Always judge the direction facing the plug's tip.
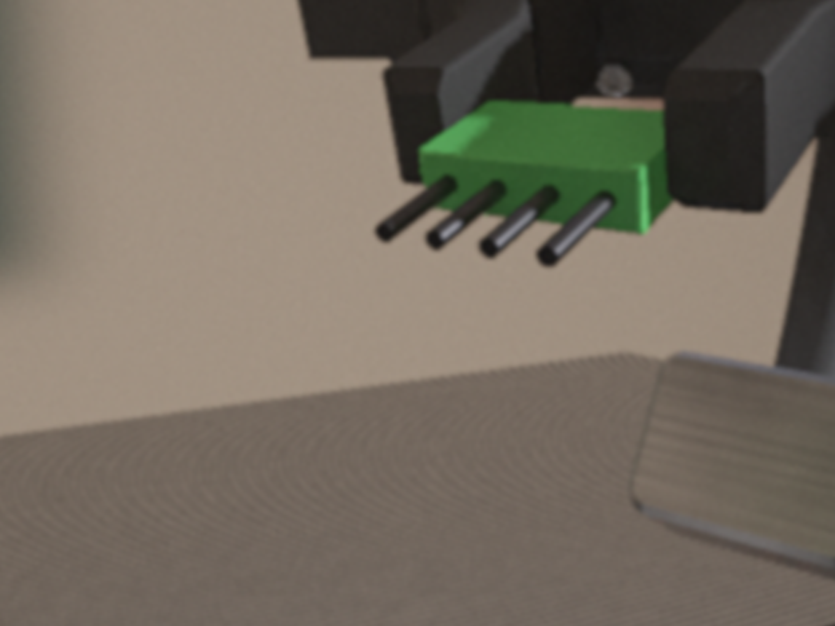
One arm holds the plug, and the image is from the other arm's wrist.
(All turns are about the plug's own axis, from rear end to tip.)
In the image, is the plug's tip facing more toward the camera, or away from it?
Toward
